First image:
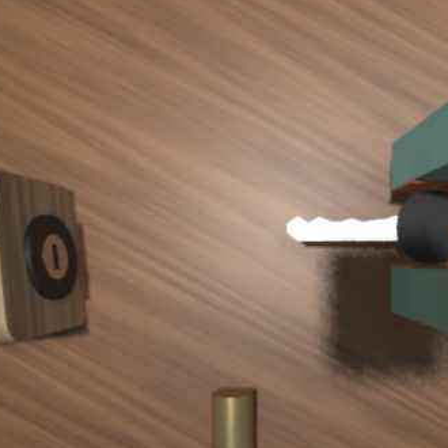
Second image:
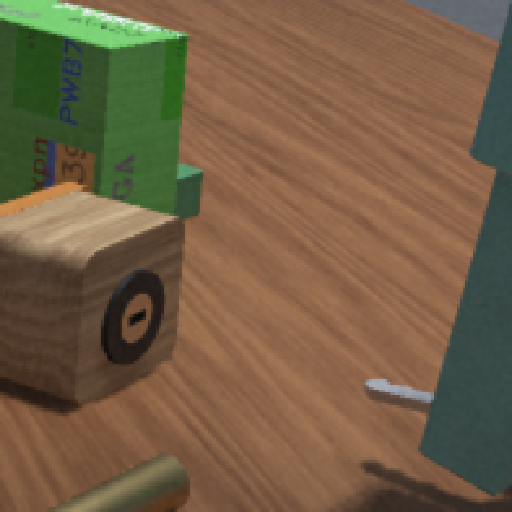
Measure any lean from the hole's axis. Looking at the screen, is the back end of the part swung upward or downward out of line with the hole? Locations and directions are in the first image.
downward
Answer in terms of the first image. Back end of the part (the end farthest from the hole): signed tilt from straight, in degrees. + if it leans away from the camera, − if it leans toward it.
-6°
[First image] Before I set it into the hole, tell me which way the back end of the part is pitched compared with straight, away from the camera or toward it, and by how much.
Toward the camera by 6°
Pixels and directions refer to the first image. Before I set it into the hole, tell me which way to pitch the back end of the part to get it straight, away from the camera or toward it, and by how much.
Away from the camera by 6°
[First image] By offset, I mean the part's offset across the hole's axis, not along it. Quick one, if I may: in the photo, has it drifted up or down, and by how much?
Up, 0.8 mm
